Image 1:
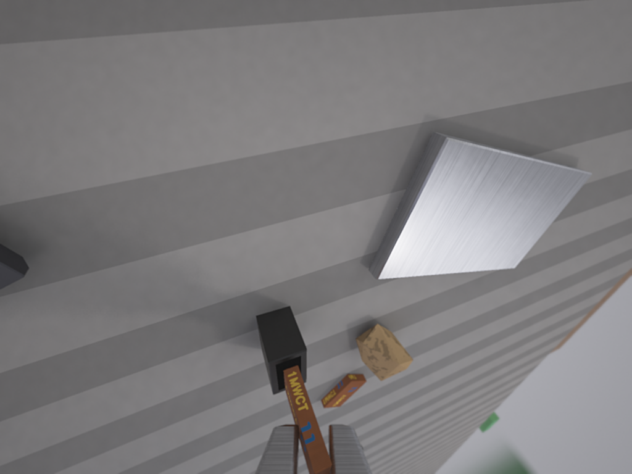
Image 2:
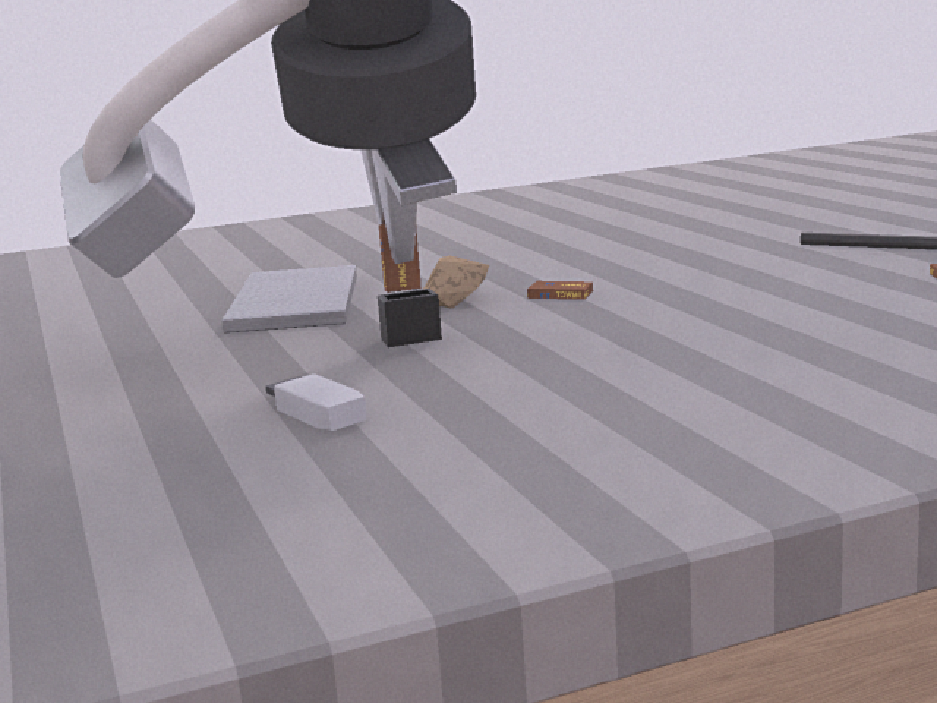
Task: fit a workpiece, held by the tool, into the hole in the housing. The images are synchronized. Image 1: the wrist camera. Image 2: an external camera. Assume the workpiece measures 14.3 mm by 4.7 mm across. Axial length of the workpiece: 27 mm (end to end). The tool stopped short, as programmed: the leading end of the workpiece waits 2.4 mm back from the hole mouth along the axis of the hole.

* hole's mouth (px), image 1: [289, 373]
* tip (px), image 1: [291, 378]
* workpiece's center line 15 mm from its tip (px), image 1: [306, 426]
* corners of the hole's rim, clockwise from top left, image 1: [275, 364], [301, 355], [301, 381], [278, 390]
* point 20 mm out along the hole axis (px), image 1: [309, 438]
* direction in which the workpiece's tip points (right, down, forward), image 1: [-0.37, -0.57, 0.73]
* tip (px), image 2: [402, 289]
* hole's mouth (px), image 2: [407, 294]
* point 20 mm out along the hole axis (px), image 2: [403, 246]
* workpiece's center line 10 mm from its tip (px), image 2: [400, 265]
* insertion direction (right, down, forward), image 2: [0.07, 0.96, 0.29]
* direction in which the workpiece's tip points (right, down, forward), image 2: [0.07, 0.96, 0.29]
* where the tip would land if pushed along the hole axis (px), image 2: [403, 295]
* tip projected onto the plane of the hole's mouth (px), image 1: [289, 371]

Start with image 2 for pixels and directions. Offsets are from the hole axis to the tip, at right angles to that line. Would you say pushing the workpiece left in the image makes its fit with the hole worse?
Yes

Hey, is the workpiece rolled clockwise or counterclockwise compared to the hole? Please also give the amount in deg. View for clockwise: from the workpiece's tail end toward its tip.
0°
